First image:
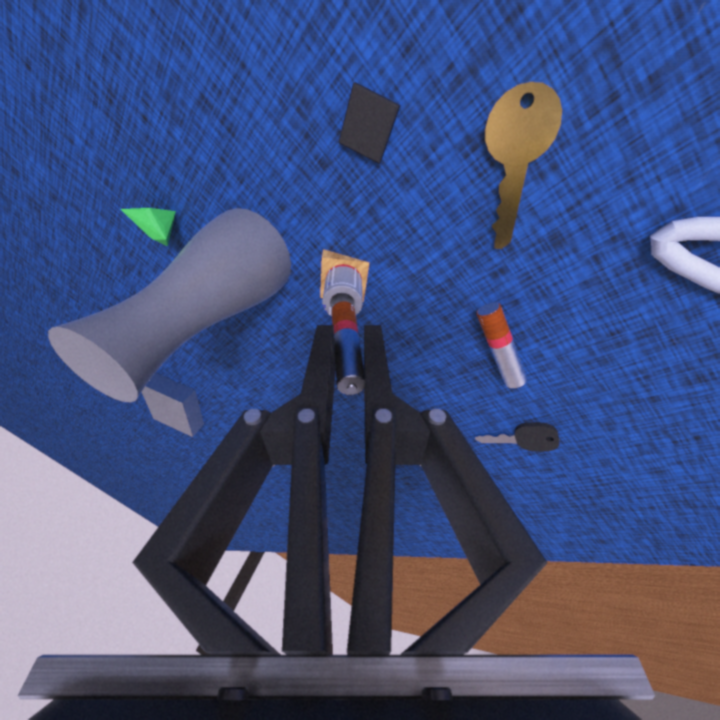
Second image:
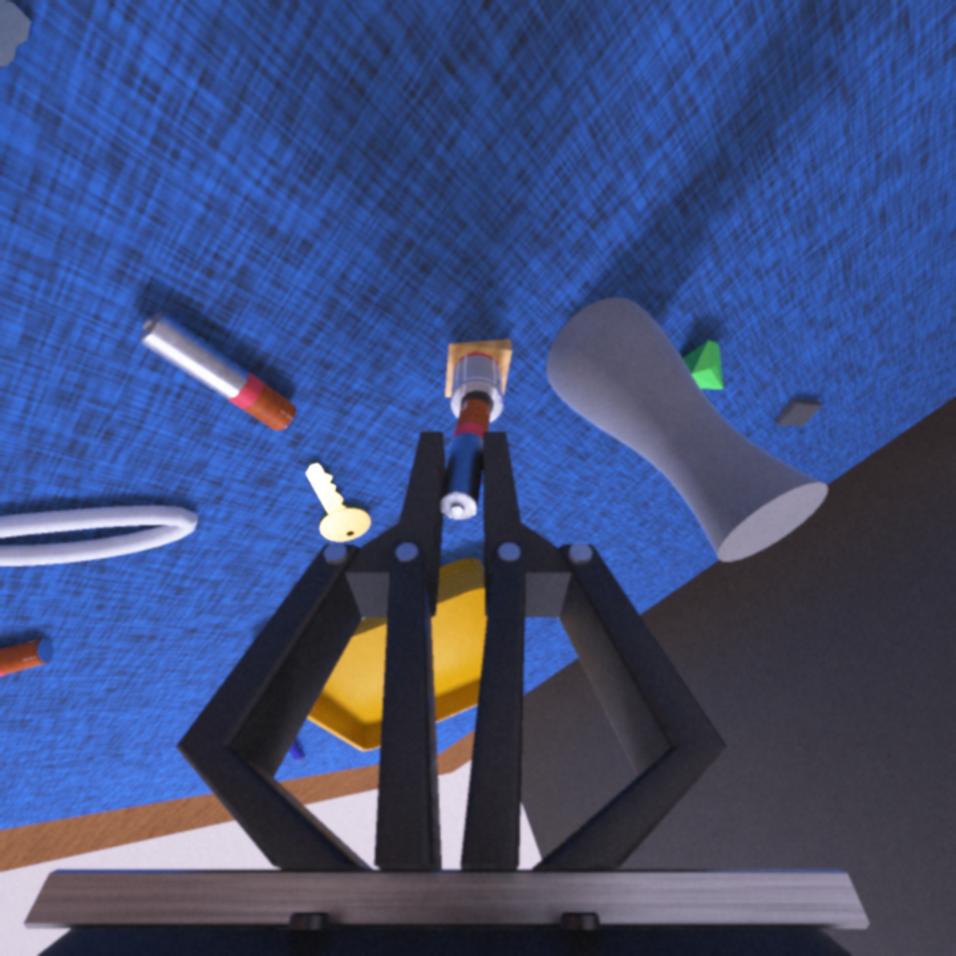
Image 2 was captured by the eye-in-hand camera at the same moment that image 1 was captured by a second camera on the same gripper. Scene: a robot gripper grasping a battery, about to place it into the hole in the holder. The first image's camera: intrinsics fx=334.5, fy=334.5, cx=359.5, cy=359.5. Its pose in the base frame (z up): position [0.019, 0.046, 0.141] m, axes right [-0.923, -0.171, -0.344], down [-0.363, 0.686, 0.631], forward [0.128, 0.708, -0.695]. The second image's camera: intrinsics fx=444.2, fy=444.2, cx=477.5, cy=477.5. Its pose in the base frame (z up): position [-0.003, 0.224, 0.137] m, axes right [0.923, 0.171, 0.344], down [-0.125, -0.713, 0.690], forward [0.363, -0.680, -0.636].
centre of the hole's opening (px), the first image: (342, 303)
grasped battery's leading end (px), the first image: (343, 310)
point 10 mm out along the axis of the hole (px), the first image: (341, 317)
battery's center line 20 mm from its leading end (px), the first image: (346, 340)
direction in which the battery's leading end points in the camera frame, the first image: [-0.10, -0.72, 0.69]
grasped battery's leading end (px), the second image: (475, 411)
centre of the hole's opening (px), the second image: (477, 404)
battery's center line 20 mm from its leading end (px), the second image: (468, 449)
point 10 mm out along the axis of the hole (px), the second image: (476, 422)
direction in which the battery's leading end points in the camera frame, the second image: [0.10, -0.68, 0.72]
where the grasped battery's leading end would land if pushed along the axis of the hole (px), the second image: (475, 403)
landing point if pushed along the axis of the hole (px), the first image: (343, 304)
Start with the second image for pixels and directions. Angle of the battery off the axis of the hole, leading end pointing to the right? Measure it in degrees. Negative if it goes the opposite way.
5.9
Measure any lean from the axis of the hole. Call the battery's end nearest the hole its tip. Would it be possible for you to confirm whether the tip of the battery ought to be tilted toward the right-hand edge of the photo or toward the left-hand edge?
It ought to be tilted toward the left-hand edge.
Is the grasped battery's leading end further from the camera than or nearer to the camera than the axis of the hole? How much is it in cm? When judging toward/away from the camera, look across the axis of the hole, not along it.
nearer, 0.05 cm
